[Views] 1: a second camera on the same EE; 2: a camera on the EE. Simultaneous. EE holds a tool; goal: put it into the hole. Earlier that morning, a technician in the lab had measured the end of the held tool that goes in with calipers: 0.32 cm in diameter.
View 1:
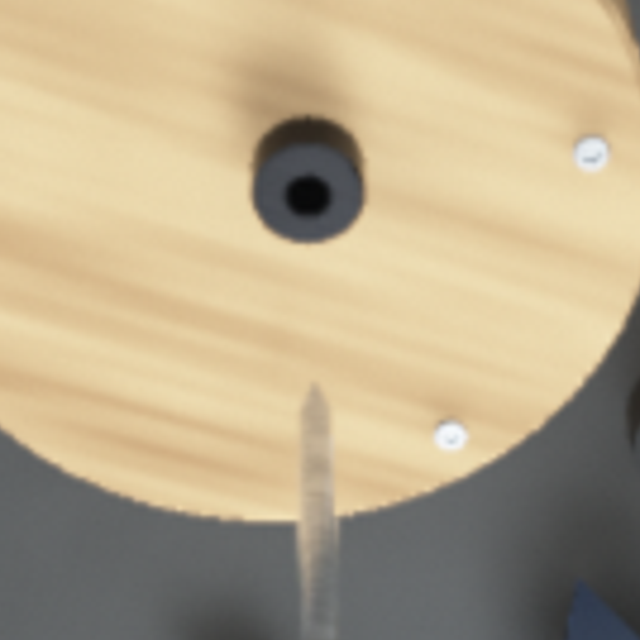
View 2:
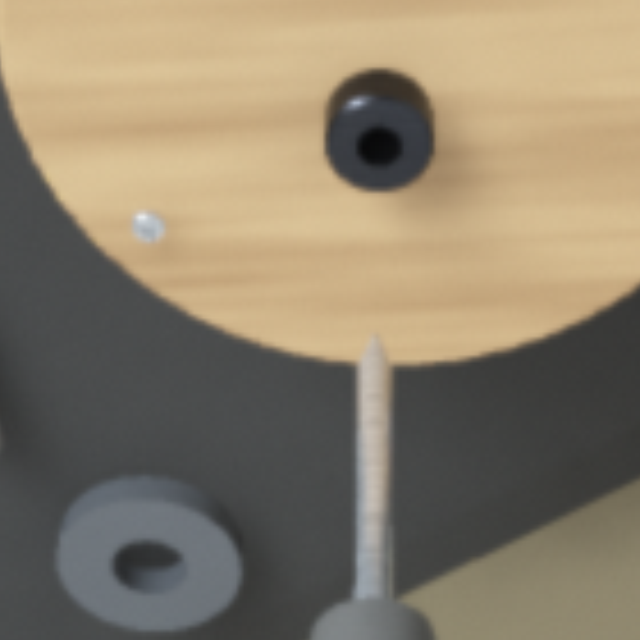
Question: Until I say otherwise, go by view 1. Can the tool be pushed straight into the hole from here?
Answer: Yes. It's lined up and straight, so push it straight in.
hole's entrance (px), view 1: [308, 196]
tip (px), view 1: [315, 383]
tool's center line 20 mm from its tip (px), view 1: [317, 516]
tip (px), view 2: [375, 335]
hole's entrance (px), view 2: [379, 147]
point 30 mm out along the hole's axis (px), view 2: [380, 306]
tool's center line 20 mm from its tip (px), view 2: [374, 469]
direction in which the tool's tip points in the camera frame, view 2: [0.00, -0.72, 0.69]
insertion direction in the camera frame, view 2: [0.00, -0.72, 0.70]
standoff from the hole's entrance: 34 mm
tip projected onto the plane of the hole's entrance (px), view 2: [374, 149]
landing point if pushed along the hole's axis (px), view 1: [313, 196]
